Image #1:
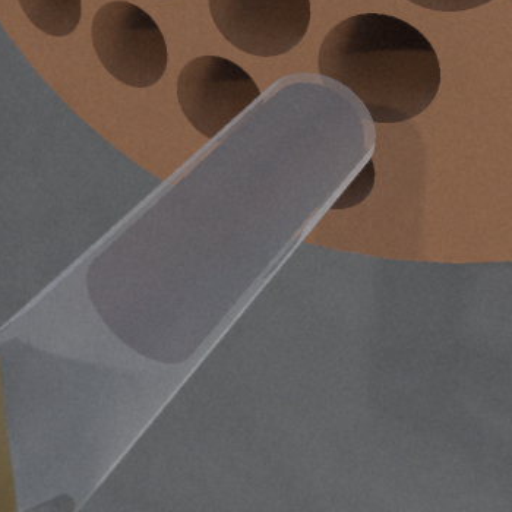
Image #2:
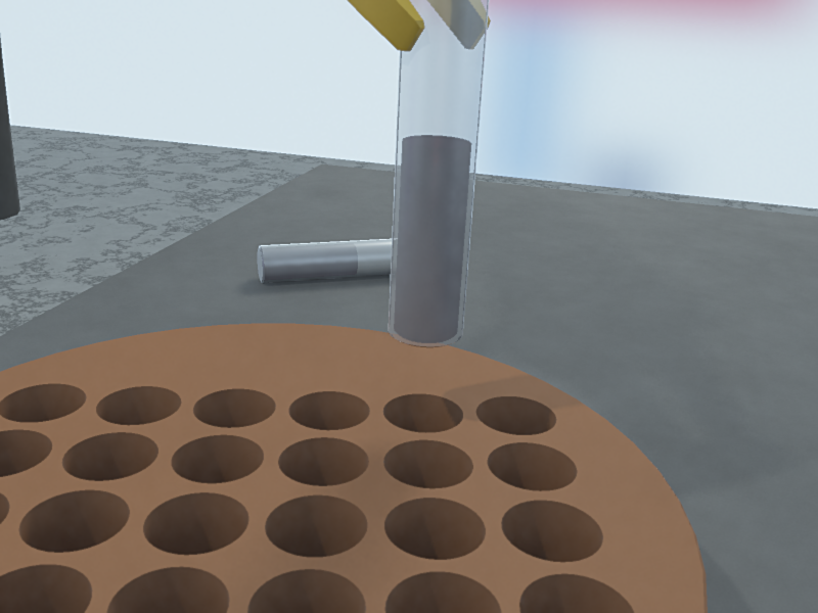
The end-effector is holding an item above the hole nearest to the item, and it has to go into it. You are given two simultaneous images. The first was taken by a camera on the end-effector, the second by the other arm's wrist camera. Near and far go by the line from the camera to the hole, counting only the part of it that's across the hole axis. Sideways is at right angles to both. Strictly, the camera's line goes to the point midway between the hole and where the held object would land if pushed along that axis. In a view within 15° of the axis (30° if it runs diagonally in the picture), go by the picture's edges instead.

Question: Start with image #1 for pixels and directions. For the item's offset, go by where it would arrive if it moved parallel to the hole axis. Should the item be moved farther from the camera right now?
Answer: Yes
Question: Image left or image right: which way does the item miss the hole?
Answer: Image left
